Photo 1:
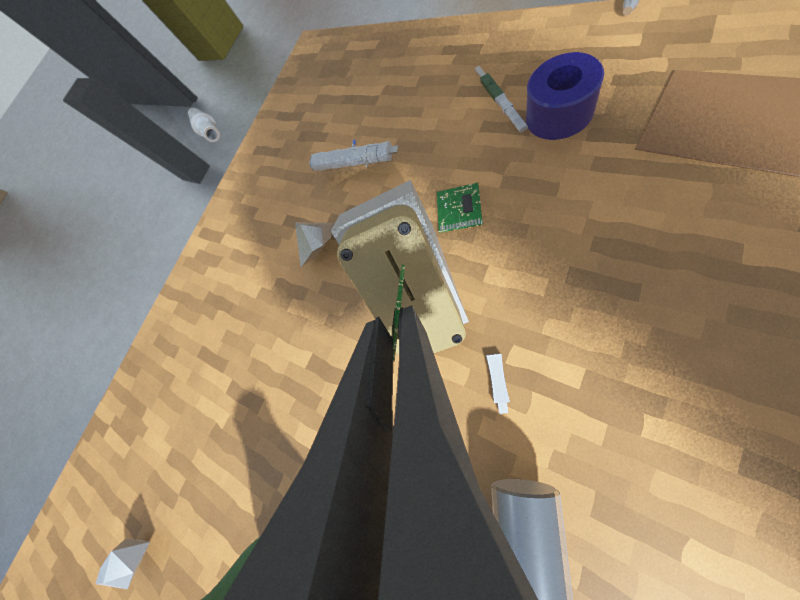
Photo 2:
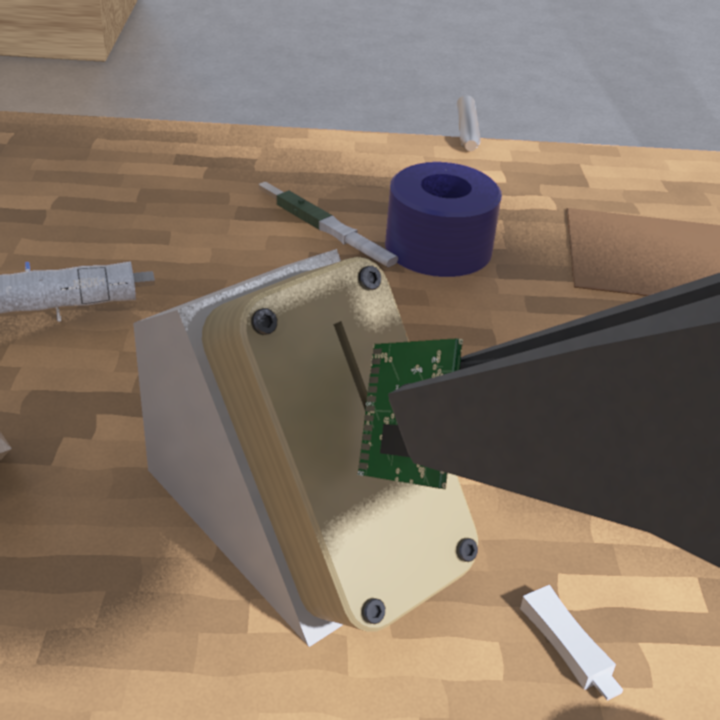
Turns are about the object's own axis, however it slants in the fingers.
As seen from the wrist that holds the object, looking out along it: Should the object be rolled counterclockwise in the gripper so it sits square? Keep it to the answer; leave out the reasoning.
Yes

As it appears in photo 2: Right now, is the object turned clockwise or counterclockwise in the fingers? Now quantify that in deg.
30° clockwise

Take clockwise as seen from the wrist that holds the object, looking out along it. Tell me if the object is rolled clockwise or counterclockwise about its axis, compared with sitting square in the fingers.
Clockwise
